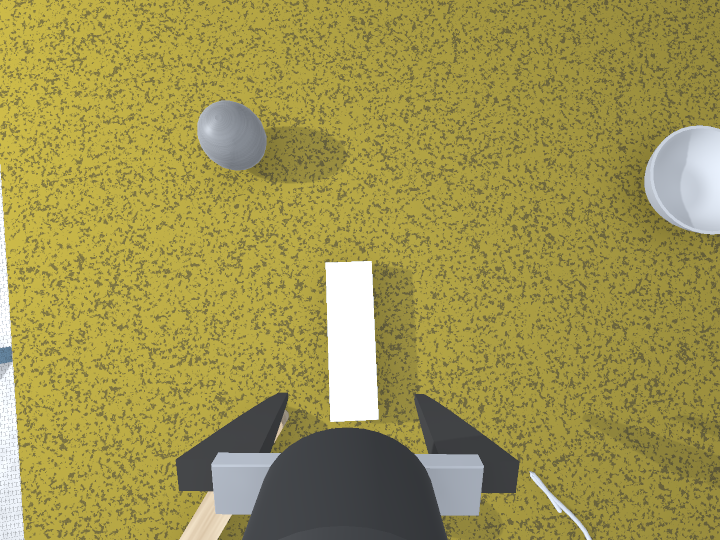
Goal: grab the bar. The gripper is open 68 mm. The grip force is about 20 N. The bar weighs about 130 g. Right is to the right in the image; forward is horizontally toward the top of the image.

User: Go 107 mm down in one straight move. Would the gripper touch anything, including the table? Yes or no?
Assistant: No
